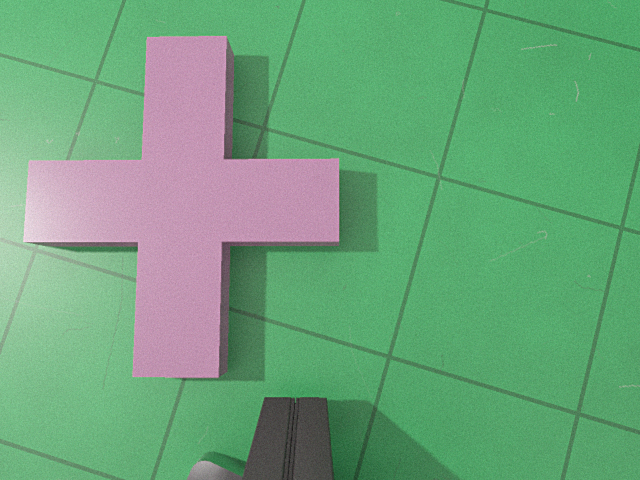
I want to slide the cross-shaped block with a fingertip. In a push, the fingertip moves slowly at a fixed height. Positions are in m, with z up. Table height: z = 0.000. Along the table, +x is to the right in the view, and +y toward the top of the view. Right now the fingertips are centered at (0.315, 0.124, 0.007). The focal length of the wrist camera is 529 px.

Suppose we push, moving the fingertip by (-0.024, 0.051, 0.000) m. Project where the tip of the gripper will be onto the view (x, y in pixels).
(209, 225)

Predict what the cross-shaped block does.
It slides along with almost no turn.

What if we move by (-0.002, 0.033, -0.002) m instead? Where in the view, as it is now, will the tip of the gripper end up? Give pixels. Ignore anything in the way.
(289, 294)
